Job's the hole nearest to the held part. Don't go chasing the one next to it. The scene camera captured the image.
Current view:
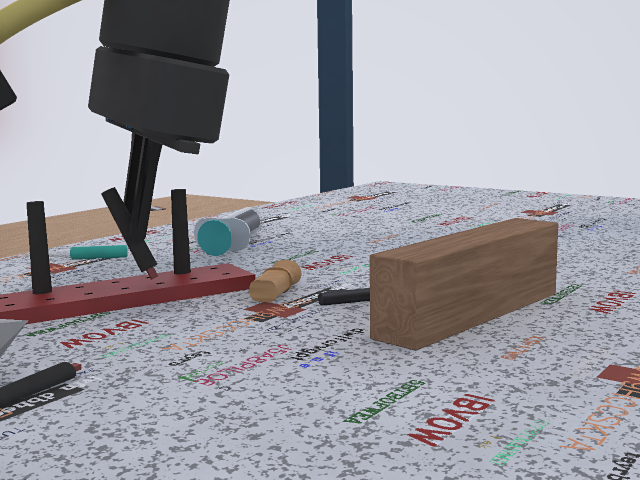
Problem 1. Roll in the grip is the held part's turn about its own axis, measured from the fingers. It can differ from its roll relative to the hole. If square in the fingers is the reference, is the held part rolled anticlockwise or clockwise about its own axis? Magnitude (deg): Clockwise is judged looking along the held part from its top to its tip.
Unclear from this view: somewhere between 14° clockwise and 48° anticlockwise. I'd look again from closer, or from another side.
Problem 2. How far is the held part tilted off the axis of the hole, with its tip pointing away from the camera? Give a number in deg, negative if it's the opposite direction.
-15
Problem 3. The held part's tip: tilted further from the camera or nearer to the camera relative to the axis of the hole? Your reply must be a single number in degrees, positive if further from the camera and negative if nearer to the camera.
-15
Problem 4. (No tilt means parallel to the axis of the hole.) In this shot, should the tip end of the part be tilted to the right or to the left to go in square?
It should be tilted to the left.
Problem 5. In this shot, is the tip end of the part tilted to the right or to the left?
It's tilted to the right.
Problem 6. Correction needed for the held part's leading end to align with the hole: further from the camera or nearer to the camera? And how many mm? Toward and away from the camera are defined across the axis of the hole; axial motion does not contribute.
Unclear from this view: somewhere between 9 mm nearer and 2 mm further. I'd look again from closer, or from another side.
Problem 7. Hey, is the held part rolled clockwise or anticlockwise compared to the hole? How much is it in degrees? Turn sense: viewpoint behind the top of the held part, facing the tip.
Hard to tell from this view: probably between 47° clockwise and 15° anticlockwise. I'd look again from closer, or from another side.
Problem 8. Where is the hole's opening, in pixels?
(160, 283)
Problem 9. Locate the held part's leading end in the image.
(154, 277)
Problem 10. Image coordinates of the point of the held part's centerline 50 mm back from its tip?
(115, 203)
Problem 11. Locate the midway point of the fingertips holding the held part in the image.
(131, 238)
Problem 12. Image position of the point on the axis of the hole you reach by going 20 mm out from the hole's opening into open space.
(158, 250)
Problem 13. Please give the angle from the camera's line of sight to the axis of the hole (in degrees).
77°
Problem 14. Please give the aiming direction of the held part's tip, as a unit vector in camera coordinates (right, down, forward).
[0.47, 0.88, 0.02]
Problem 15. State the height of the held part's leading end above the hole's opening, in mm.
3 mm
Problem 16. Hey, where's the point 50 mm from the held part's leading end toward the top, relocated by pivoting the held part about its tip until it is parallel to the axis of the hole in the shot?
(150, 194)
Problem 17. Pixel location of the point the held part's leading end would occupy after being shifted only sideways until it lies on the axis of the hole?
(159, 278)
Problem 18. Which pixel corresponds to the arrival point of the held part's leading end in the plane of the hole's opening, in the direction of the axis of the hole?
(155, 283)
